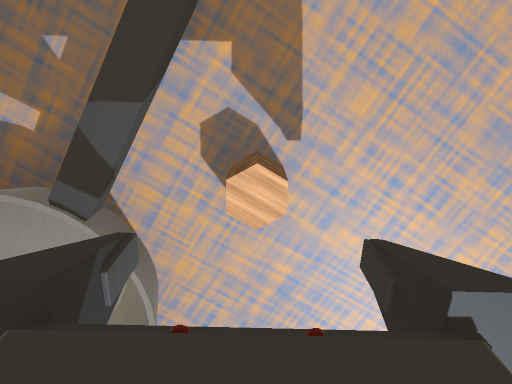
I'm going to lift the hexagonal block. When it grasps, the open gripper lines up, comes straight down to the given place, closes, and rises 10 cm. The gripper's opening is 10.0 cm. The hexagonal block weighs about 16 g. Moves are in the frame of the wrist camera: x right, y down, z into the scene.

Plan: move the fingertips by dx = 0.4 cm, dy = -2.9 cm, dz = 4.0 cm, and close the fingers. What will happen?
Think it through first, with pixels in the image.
Open fingertips: (171, 183) and (346, 188)
Their height above the table: 1.1 cm
Way in: clear.
The fingers overlap it by 1.9 cm from their tips.
Width at the pads: 3.1 cm
Once gripped, the pads press on it head-on.
Weight: about 16 g
Center of mass: (256, 188), 0.0 cm horizontally from the middle of where it's gripped
The pads can hold that.
Answer: It's held firmly, and lifts cleanly.
